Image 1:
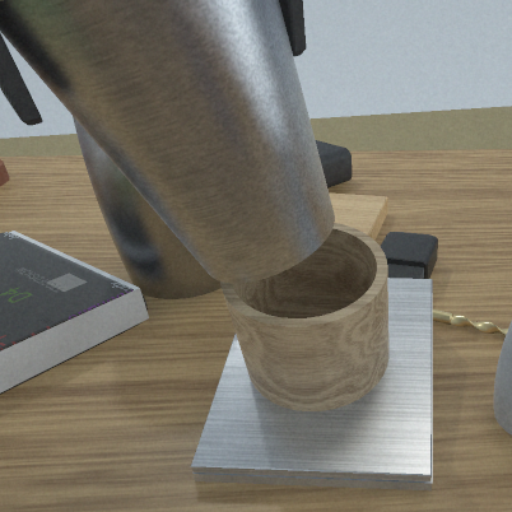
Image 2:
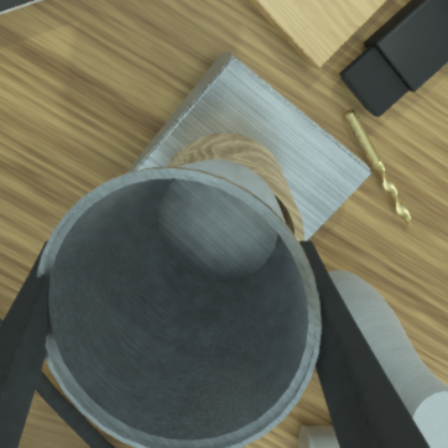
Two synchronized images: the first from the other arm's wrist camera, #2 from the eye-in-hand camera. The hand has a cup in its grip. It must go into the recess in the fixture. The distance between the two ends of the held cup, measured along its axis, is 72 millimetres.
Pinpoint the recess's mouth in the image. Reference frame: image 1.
[304, 268]

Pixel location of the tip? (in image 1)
[269, 237]

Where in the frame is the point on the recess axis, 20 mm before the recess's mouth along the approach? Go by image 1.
[295, 208]

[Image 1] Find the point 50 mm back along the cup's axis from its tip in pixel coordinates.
[173, 54]

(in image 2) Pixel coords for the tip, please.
[217, 222]

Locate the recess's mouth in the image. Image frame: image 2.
[230, 239]

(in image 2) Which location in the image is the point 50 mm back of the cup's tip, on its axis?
[190, 276]

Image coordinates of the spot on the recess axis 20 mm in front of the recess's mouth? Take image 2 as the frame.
[236, 271]

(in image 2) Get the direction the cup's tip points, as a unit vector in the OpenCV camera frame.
[0.19, -0.04, 0.98]

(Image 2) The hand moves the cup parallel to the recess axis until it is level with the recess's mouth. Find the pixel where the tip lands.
[216, 211]

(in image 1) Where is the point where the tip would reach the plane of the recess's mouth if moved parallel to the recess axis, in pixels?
[273, 258]

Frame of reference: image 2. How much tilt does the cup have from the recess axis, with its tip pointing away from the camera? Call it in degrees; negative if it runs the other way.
13

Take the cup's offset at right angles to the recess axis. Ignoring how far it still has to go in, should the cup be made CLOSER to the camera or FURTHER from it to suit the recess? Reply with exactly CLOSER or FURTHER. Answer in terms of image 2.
FURTHER

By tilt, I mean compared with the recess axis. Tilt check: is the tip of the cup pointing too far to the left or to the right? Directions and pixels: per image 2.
right

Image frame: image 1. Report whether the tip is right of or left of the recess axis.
left

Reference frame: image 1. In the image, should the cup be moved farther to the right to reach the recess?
Yes

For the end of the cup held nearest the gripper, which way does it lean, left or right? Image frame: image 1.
left
